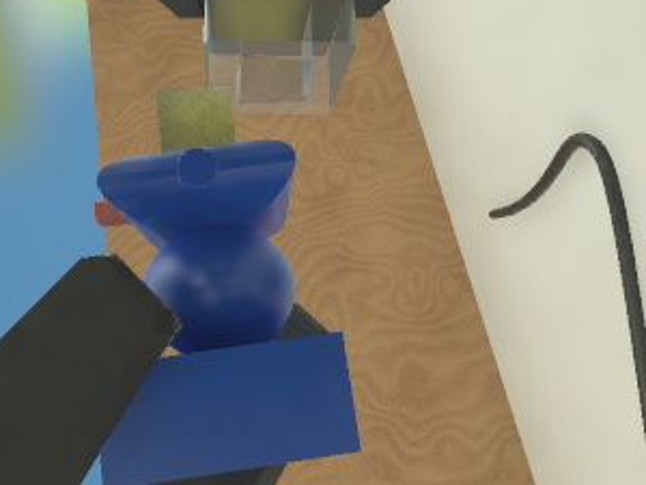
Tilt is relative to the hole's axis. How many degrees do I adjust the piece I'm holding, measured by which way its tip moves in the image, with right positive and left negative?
7.7°
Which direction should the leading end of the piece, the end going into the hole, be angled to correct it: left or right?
right
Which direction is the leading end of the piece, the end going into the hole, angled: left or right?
left
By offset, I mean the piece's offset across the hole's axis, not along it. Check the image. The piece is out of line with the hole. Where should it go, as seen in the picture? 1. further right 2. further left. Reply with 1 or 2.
1
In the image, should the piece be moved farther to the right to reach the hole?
Yes
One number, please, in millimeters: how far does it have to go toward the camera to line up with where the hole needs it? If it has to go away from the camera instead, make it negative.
-3 mm
